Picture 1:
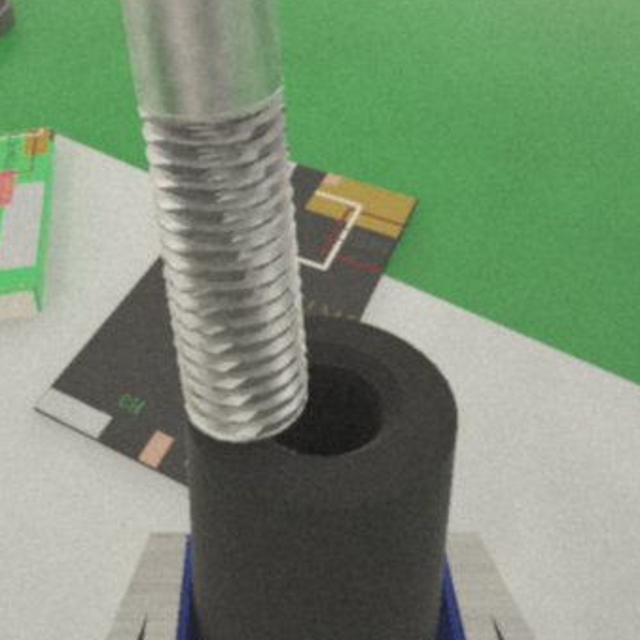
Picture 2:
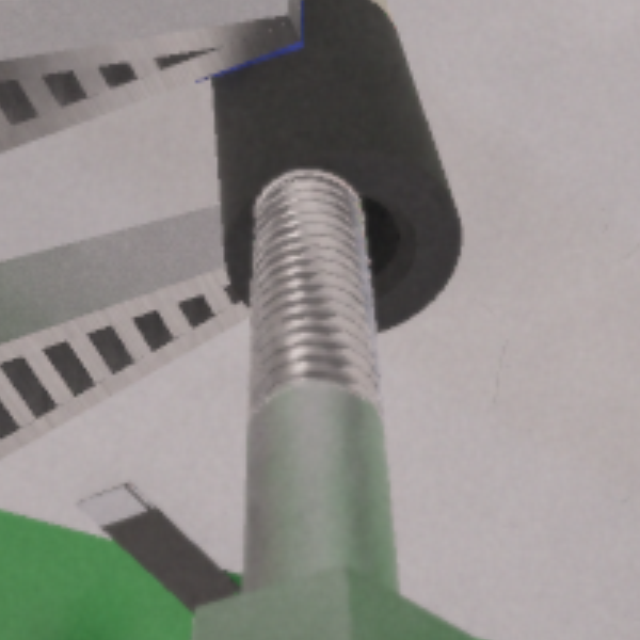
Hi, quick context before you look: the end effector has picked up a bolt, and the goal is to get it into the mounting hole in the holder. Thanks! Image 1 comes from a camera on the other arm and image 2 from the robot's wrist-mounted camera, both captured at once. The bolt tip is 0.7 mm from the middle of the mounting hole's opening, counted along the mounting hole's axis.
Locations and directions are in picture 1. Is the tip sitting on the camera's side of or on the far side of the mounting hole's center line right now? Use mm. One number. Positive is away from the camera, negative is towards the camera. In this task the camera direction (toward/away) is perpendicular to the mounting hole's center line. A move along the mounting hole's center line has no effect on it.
-1.6
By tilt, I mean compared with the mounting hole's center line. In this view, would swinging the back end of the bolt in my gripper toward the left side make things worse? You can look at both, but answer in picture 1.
Yes
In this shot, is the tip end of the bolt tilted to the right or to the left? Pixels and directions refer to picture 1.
It's tilted to the right.
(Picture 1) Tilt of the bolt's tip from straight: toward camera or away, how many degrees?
Away, 4°
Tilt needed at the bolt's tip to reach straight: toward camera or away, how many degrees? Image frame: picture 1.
Toward, 4°
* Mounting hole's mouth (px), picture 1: (320, 393)
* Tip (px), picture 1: (247, 397)
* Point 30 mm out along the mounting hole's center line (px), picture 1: (328, 106)
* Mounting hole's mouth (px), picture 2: (344, 251)
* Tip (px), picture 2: (308, 212)
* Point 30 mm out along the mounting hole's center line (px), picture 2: (388, 470)
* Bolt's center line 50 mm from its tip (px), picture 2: (321, 622)
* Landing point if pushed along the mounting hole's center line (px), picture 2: (308, 208)
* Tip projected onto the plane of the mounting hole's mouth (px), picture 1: (247, 403)
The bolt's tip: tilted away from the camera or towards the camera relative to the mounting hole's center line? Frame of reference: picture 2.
Away
